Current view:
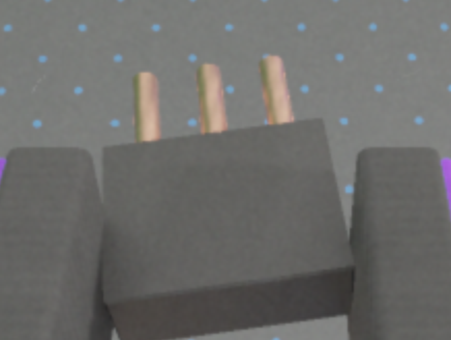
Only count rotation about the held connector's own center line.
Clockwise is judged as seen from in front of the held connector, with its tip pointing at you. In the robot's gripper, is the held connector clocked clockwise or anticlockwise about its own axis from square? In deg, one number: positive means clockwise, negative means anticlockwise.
4
